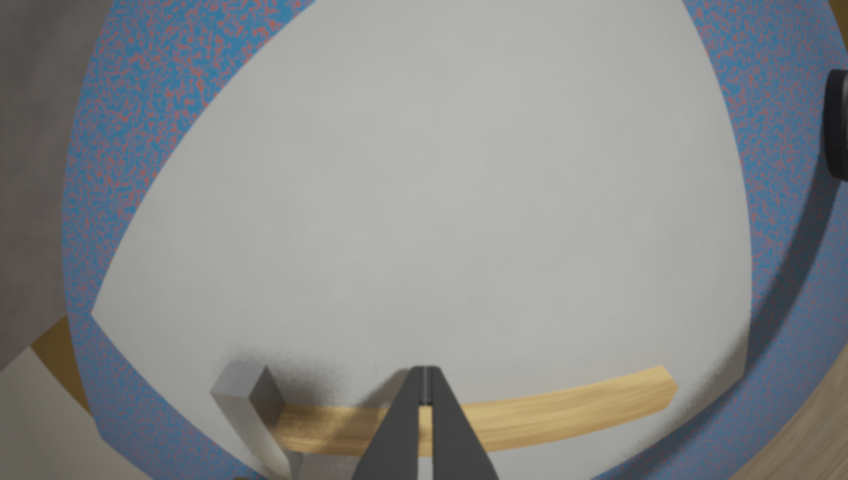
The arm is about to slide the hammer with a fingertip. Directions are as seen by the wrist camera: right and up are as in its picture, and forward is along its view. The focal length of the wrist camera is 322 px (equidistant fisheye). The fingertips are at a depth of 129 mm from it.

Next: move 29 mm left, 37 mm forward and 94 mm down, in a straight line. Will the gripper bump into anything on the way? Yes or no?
Yes

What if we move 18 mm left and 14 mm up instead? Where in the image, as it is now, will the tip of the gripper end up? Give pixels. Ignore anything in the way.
(383, 338)

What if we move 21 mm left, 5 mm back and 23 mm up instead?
(372, 320)
